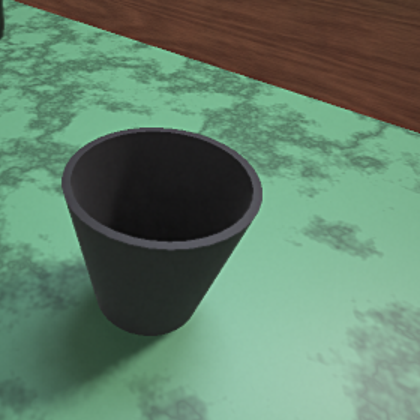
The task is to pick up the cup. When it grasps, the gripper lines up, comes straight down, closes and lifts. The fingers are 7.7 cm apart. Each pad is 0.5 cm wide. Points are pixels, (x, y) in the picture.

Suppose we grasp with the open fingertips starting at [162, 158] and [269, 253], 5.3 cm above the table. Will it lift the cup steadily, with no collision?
No
